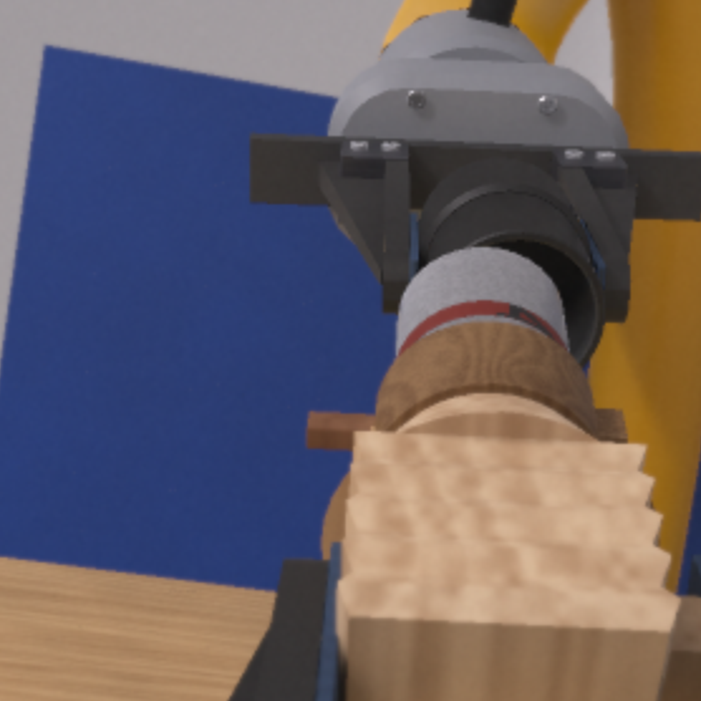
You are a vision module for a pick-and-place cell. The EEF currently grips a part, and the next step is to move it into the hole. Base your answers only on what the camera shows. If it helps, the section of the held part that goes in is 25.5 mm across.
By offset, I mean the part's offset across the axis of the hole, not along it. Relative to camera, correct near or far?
Far
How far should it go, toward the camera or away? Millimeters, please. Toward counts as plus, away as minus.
-9 mm
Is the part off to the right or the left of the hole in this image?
The left
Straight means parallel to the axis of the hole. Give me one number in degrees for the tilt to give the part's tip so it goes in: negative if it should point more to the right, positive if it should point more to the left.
+4.2°
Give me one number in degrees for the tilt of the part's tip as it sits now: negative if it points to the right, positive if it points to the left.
-4.2°
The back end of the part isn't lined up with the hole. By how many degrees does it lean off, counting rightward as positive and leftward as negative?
-4.2°
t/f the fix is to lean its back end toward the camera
true
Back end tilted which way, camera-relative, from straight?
Away from the camera.
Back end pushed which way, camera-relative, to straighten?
Toward the camera.
